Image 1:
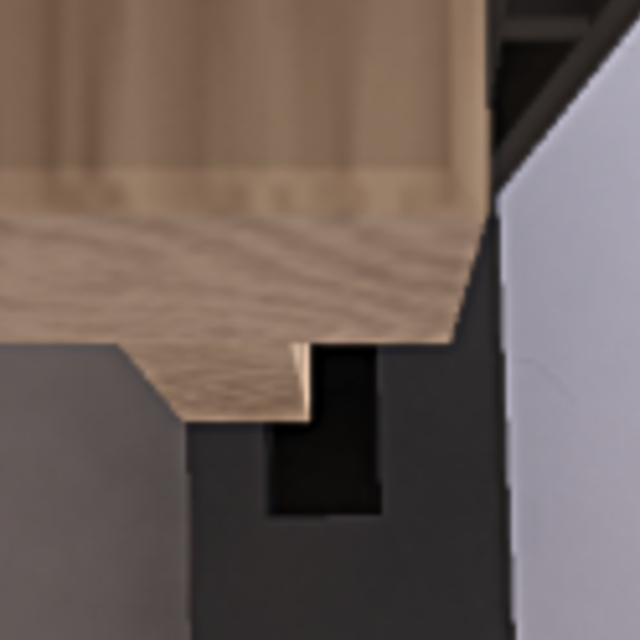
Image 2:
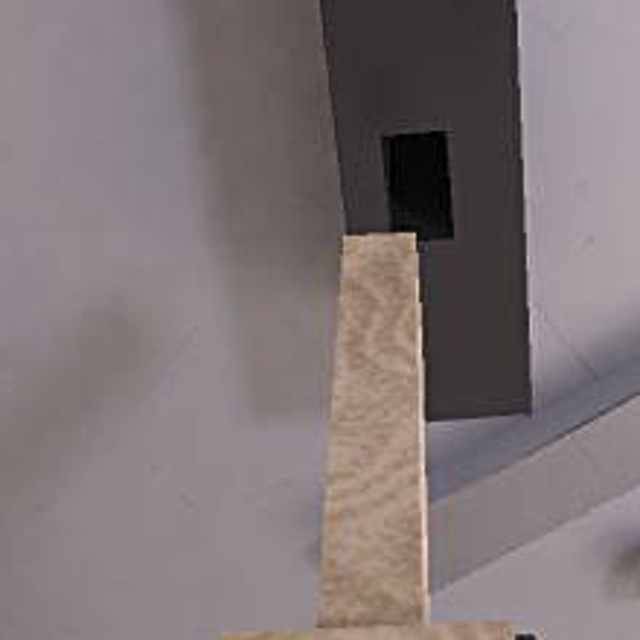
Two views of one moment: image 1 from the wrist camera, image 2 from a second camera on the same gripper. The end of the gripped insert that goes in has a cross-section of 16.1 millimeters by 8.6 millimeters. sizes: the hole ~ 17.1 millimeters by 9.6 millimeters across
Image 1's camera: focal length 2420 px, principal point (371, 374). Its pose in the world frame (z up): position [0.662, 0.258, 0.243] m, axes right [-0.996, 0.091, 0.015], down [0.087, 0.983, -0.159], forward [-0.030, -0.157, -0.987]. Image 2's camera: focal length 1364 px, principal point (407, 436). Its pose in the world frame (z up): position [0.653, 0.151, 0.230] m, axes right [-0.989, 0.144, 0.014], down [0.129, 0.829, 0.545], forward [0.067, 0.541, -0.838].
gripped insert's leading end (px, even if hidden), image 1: (247, 305)
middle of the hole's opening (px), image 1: (321, 413)
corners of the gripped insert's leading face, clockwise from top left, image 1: (195, 197), (301, 197), (301, 413), (193, 413)
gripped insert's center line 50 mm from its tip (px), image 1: (198, 162)
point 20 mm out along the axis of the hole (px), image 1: (319, 375)
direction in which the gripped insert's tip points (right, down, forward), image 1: [0.00, 0.11, 0.99]
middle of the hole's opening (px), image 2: (418, 188)
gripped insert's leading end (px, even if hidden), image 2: (384, 290)
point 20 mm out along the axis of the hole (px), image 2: (421, 246)
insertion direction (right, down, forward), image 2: [-0.01, -0.54, 0.84]
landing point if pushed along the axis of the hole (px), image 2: (384, 176)
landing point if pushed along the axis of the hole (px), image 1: (263, 387)

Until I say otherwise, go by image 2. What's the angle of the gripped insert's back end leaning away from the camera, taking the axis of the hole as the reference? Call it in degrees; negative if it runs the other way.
3

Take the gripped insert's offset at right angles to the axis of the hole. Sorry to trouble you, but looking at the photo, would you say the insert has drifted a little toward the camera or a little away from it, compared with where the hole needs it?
toward

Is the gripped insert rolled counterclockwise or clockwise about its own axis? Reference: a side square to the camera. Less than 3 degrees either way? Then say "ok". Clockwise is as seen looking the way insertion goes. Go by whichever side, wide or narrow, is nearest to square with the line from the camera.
counterclockwise

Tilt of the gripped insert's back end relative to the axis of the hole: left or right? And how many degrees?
left, 1 degree

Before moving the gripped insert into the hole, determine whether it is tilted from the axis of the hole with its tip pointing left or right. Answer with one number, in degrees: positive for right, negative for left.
1

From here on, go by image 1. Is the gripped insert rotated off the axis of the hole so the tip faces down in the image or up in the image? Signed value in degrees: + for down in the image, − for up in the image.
-3

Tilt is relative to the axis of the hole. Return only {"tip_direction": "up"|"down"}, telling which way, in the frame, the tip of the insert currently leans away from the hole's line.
{"tip_direction": "up"}
